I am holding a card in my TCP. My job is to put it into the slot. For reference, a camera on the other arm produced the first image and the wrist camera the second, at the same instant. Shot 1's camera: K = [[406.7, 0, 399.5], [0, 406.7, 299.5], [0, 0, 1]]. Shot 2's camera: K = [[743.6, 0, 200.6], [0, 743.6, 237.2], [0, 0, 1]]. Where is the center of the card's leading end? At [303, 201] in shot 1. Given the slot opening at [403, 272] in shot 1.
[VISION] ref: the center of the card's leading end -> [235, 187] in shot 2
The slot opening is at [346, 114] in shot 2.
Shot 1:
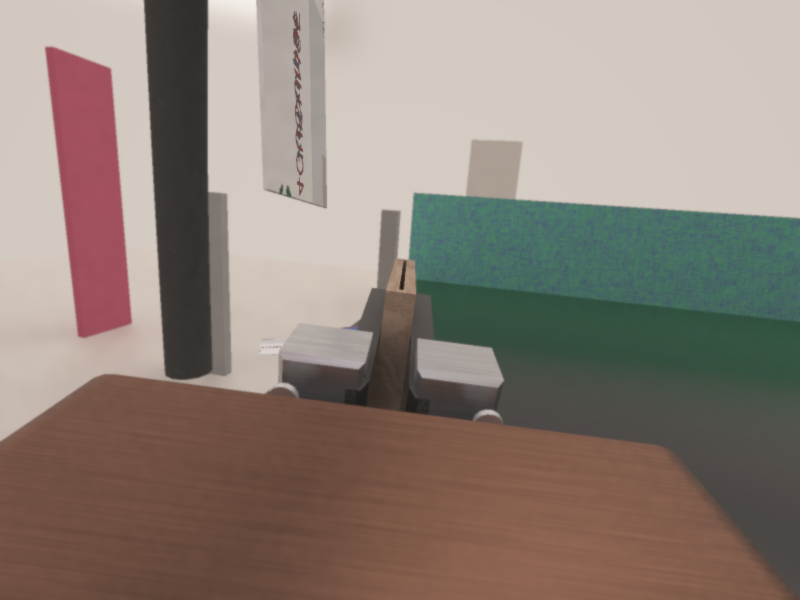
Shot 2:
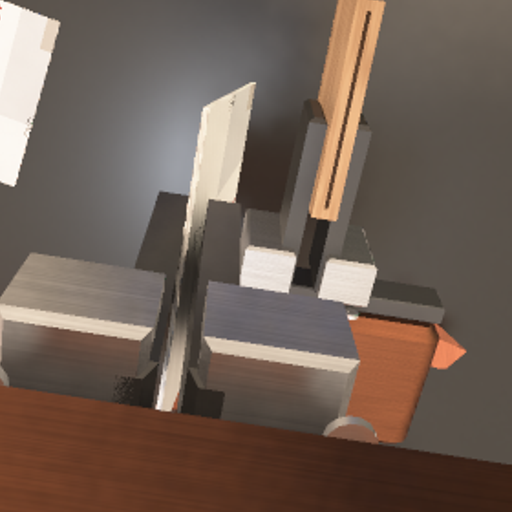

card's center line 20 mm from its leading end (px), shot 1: [301, 117]
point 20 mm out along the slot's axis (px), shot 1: [412, 206]
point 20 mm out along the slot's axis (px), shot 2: [358, 128]
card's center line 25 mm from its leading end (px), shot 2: [224, 207]
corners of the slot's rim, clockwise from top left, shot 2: [366, 15], [370, 16], [329, 206], [324, 205]
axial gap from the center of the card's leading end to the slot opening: 17.7 mm
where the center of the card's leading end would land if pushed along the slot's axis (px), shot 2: [235, 171]
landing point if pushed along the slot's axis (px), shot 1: [298, 270]
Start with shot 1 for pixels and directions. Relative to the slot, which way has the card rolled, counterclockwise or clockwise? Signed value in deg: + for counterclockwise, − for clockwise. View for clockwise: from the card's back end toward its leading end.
0
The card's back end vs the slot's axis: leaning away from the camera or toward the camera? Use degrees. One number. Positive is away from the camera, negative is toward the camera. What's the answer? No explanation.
5
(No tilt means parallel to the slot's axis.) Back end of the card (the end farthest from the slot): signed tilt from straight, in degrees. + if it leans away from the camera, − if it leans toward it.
5°
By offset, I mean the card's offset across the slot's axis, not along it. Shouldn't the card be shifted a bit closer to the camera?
No
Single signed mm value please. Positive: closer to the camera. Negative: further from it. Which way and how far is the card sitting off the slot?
17.1
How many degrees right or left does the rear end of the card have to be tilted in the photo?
6° right.
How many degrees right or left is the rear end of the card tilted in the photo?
6° left.
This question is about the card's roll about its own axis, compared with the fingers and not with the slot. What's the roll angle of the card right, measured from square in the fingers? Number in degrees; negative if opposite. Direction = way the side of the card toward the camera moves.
0
